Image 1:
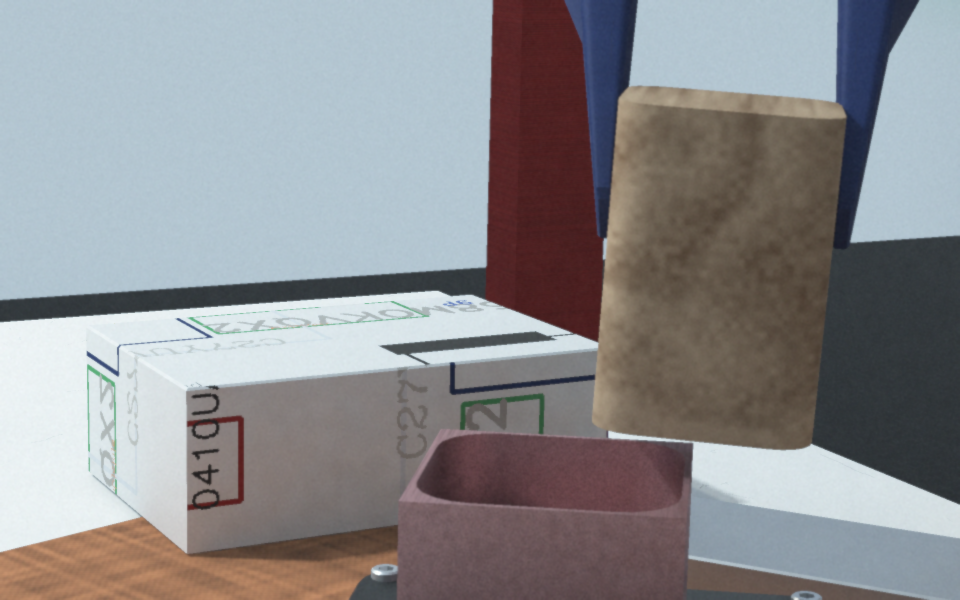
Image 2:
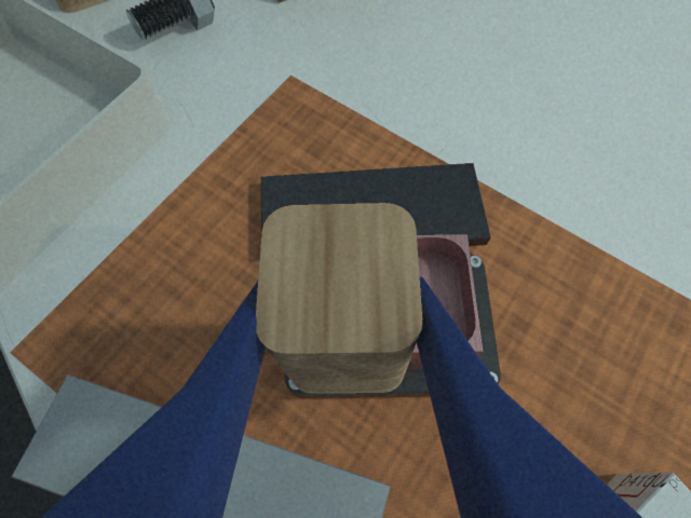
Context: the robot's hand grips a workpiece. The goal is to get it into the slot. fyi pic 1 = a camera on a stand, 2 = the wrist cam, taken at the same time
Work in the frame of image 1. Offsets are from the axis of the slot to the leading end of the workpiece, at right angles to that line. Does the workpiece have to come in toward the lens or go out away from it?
in
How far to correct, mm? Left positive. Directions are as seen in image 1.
28.7 mm
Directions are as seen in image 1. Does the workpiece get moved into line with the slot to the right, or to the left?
left
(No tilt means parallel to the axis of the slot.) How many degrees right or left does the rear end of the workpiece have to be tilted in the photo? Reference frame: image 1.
3° left.
